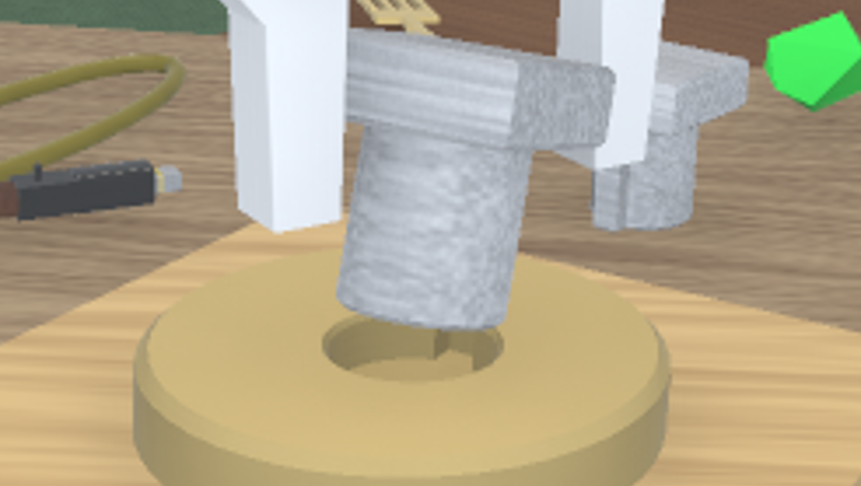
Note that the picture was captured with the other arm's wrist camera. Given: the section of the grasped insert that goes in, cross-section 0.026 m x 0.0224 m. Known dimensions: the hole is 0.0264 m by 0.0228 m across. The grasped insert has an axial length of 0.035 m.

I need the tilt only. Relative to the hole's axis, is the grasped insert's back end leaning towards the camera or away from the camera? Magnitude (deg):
Away, 12.8°

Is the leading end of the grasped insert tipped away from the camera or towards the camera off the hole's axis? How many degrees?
Towards, 12.8°

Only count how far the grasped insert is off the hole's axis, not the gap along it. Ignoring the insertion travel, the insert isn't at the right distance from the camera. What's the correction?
Move it farther from the camera.

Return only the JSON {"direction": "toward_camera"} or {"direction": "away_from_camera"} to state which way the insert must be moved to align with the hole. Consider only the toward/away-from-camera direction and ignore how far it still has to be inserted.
{"direction": "away_from_camera"}

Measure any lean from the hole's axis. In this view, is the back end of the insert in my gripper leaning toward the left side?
No

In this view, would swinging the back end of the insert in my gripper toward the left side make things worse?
No
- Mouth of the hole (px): (413, 342)
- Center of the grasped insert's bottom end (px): (420, 311)
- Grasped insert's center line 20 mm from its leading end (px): (445, 160)
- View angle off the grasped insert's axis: 79.8°
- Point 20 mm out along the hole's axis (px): (419, 201)
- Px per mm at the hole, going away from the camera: 3.1
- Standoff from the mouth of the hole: 7.0 mm
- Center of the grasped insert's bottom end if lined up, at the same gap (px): (415, 293)
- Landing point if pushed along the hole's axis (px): (417, 361)
